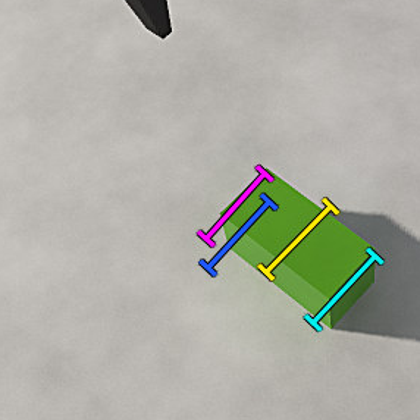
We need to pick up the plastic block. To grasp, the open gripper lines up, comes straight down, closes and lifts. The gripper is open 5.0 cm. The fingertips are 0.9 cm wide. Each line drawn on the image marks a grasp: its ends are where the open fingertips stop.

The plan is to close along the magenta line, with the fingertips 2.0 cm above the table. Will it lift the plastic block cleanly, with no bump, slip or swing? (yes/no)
no
